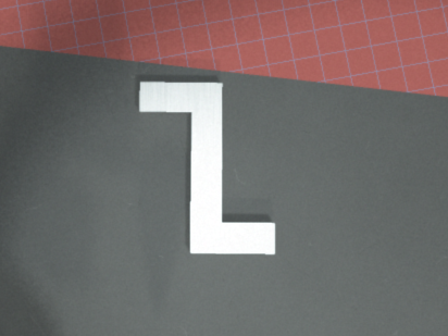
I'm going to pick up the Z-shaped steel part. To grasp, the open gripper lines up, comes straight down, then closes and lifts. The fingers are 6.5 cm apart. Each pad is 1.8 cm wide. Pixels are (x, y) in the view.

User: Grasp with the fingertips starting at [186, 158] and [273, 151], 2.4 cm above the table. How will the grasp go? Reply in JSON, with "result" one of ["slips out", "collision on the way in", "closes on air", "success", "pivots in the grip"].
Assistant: {"result": "closes on air"}
